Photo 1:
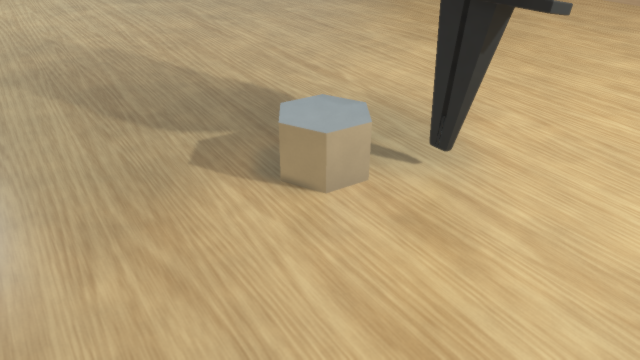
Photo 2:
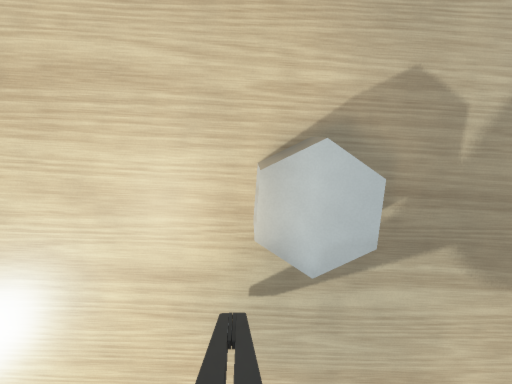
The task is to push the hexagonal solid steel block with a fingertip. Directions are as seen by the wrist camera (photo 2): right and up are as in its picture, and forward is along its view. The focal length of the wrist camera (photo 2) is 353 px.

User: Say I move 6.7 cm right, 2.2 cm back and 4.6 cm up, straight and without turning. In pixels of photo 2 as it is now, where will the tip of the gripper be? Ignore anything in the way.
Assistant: (376, 230)

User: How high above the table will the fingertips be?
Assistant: 2.7 cm

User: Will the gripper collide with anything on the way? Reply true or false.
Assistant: true

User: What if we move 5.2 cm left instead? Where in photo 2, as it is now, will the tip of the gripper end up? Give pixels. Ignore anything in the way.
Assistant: (132, 316)

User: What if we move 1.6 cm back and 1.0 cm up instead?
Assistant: (230, 306)

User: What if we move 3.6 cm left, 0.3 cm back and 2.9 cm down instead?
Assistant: (161, 375)

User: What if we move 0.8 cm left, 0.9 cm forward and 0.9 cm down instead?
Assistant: (218, 326)
